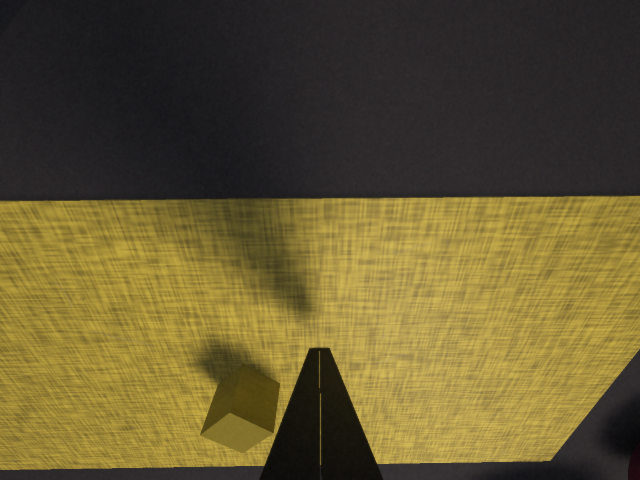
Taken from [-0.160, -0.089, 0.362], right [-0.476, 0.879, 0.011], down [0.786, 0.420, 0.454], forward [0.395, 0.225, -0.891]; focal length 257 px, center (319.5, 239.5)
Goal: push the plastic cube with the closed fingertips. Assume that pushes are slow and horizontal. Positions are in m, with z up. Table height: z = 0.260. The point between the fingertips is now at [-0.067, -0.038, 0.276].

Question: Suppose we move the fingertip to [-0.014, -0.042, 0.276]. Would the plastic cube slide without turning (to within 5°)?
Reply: No
